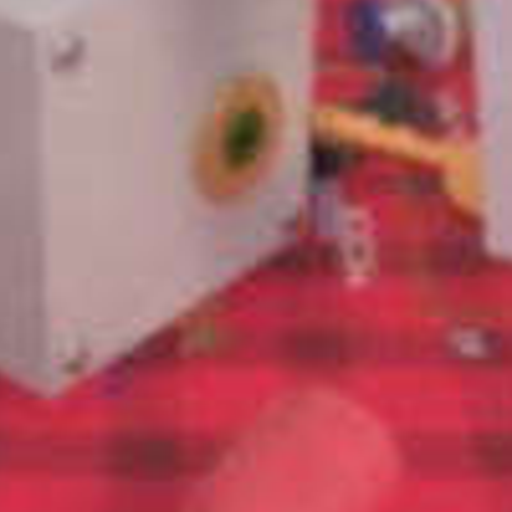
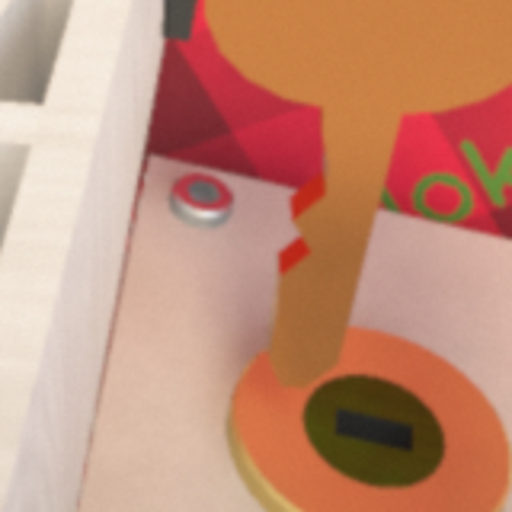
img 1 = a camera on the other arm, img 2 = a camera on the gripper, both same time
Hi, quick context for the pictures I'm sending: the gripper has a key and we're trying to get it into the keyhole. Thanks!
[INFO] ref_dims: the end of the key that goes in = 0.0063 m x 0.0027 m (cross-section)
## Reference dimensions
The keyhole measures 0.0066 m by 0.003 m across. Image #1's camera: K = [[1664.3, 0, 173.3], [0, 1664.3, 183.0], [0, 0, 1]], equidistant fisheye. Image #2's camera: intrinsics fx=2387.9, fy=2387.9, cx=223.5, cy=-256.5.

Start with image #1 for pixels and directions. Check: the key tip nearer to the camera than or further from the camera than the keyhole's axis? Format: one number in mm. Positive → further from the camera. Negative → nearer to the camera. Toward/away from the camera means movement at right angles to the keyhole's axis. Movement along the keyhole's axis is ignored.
5.3
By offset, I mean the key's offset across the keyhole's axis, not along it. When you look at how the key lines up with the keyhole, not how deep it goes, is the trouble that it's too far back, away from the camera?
Yes
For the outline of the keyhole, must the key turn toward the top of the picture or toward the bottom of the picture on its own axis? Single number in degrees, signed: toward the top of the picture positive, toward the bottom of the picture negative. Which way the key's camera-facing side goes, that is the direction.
9
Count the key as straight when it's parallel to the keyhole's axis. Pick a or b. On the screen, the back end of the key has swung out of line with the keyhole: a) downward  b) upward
b
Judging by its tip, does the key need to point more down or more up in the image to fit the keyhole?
up
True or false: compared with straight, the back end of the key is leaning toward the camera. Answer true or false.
false
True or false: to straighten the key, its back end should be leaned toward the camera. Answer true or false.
true
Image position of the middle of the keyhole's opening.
(243, 139)
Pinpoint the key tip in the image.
(308, 117)
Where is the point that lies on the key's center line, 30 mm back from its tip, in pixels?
(458, 162)
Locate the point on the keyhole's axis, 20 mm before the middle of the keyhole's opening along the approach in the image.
(337, 176)
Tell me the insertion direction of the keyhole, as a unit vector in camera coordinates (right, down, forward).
[-0.77, -0.32, 0.56]
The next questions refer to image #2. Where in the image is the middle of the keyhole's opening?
(374, 430)
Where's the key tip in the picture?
(291, 374)
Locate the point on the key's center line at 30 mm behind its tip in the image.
(358, 95)
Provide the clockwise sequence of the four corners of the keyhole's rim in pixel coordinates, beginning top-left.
(336, 408), (413, 426), (411, 452), (334, 434)
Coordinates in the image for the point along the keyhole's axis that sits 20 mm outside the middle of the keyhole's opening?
(435, 256)
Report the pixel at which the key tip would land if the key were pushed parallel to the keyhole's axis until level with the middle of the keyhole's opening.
(271, 438)
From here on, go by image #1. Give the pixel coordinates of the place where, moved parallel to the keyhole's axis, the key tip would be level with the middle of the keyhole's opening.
(274, 104)
